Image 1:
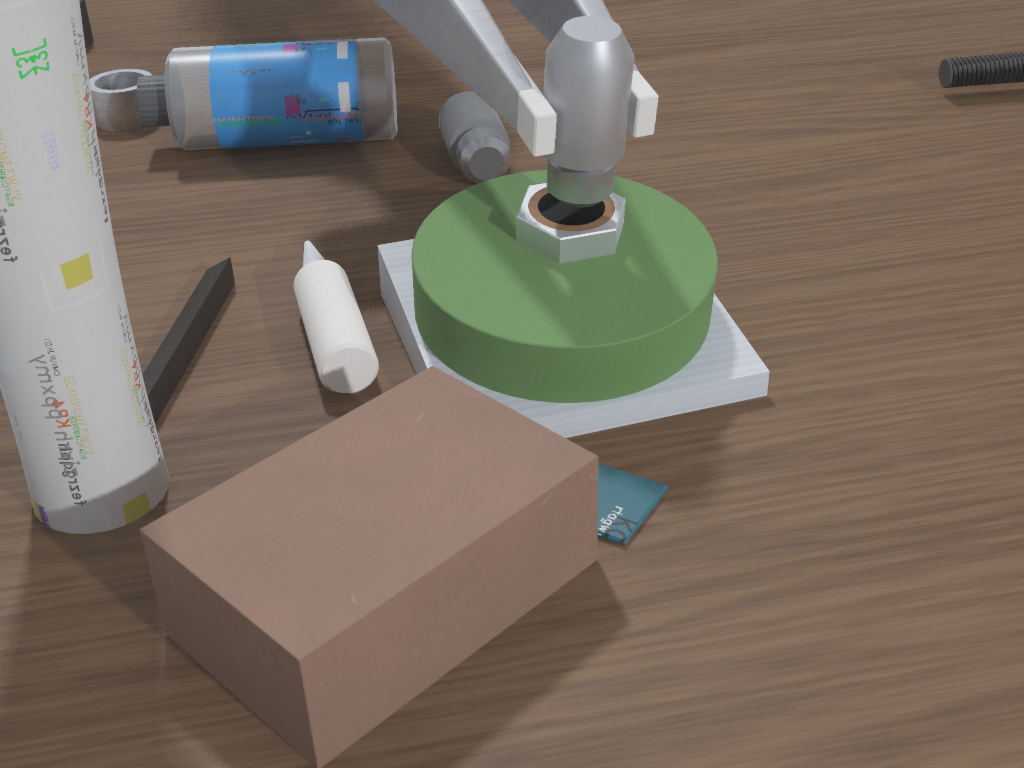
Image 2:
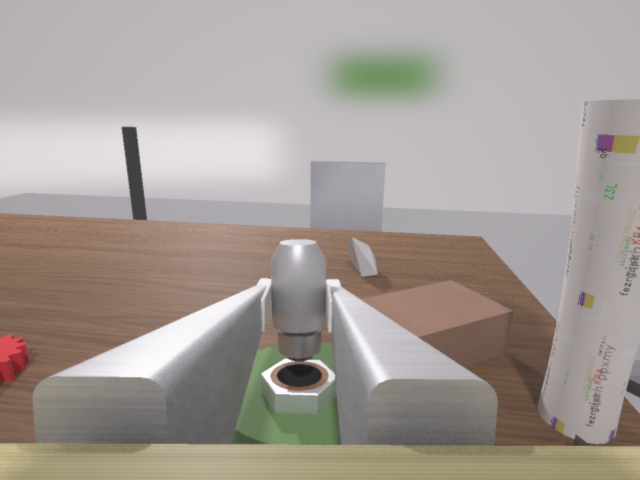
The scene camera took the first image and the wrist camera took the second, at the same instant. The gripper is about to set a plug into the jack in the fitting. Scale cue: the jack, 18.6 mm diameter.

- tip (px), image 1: [579, 194]
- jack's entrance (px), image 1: [571, 206]
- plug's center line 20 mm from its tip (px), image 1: [584, 128]
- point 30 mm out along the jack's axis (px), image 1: [575, 108]
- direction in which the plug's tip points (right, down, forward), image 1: [-0.03, 0.76, 0.65]
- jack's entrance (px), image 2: [299, 374]
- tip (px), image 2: [300, 354]
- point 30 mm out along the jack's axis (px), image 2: [300, 304]
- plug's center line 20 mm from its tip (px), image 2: [299, 308]
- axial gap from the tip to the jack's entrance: 0.7 cm
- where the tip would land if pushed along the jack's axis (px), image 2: [299, 369]
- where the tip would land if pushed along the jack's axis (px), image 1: [578, 215]

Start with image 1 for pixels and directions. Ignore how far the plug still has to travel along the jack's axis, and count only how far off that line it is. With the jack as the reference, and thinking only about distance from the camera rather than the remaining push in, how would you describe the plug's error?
Closer to the camera than the target

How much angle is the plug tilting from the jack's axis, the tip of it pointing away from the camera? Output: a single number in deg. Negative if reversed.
0

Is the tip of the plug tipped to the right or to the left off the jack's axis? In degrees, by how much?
1° left

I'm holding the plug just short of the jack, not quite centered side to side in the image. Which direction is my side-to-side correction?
Leftward.

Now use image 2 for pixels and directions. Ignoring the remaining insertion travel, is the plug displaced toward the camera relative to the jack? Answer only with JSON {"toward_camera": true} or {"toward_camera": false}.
{"toward_camera": false}

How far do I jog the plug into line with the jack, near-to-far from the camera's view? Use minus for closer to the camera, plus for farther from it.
-5 mm
